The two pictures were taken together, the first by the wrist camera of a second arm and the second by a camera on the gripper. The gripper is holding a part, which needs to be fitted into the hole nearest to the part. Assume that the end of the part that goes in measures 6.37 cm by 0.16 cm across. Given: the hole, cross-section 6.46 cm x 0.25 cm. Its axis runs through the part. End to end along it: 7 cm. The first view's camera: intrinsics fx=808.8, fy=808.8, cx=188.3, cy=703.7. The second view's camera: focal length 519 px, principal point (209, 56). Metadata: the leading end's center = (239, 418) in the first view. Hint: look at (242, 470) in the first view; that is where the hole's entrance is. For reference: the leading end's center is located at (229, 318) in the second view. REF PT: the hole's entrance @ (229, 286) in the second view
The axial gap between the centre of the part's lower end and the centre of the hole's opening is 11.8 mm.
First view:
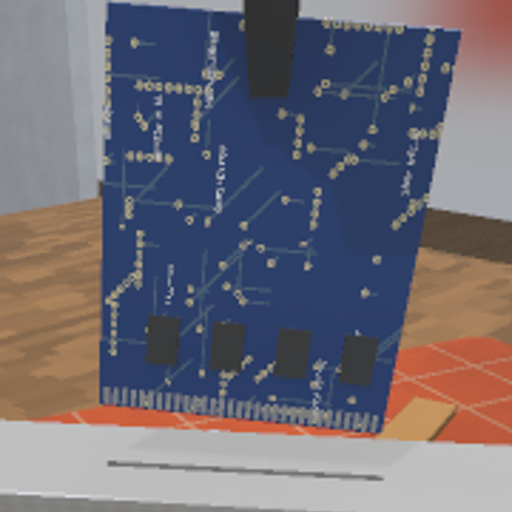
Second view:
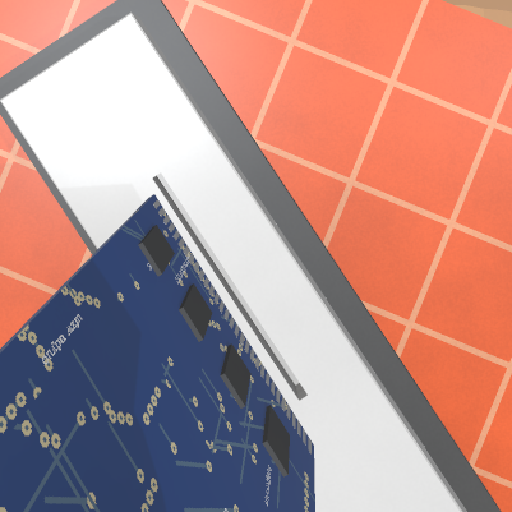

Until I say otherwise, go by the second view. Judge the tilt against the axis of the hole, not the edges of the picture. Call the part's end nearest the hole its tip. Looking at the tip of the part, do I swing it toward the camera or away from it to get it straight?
Away

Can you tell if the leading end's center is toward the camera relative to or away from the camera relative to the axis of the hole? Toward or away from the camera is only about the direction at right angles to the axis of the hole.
Away

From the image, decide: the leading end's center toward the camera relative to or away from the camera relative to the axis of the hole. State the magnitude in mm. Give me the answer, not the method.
Away, 2.0 mm

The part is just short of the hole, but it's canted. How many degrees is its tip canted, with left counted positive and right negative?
-10.3°

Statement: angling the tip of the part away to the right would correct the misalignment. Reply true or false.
false

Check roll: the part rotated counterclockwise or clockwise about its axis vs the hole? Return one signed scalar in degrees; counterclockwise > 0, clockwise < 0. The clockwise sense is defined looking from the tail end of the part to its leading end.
0.0
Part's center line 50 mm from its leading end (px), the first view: (267, 150)
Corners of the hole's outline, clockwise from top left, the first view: (109, 461), (381, 475), (382, 480), (107, 465)
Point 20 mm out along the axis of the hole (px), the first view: (246, 384)
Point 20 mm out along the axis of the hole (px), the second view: (232, 328)
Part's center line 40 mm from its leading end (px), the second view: (189, 465)
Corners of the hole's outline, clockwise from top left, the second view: (153, 179), (161, 173), (307, 394), (298, 399)
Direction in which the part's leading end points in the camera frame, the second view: [0.18, -0.04, 0.98]
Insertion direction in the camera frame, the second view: [0.01, 0.01, 1.00]
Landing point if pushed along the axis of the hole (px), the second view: (228, 294)
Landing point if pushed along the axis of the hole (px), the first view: (237, 467)

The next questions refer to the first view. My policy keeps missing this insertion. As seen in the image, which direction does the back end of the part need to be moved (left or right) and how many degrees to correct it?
Left, 3.8 degrees

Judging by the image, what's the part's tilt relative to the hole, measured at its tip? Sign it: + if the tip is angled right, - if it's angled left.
-3.8°
